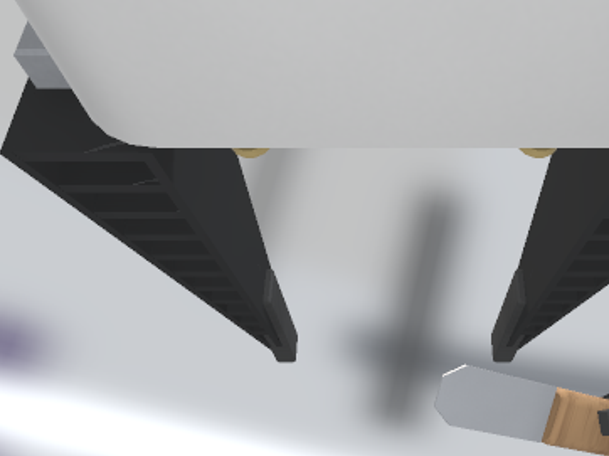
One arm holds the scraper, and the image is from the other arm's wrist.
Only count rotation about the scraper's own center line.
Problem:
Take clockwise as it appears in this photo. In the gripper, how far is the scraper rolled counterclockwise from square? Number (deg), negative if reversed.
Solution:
-17.6
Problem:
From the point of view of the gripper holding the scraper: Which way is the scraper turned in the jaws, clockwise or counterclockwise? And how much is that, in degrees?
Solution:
counterclockwise, 17.6°
